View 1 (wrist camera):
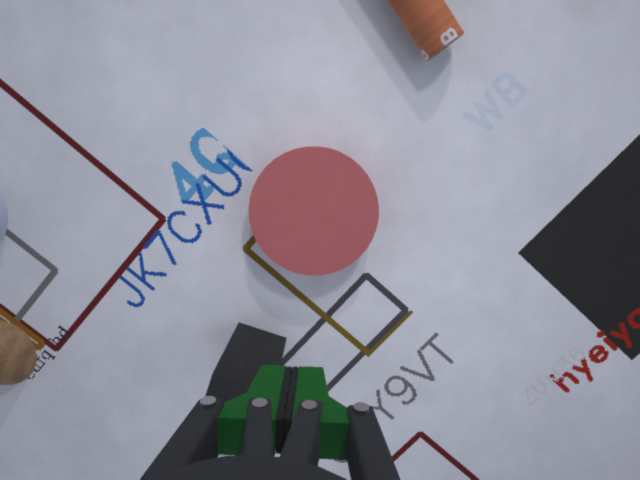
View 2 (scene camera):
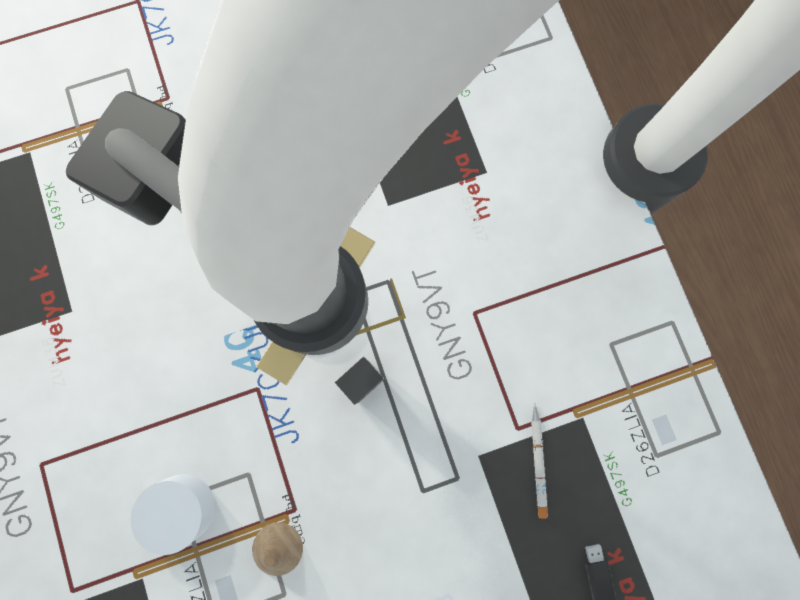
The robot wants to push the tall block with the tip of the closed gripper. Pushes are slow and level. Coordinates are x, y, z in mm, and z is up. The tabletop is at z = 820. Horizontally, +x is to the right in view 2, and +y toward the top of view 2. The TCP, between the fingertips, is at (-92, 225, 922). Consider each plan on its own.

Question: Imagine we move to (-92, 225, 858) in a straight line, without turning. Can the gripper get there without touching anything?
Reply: Yes.

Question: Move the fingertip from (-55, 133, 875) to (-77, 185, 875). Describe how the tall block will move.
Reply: It starts to tip over.
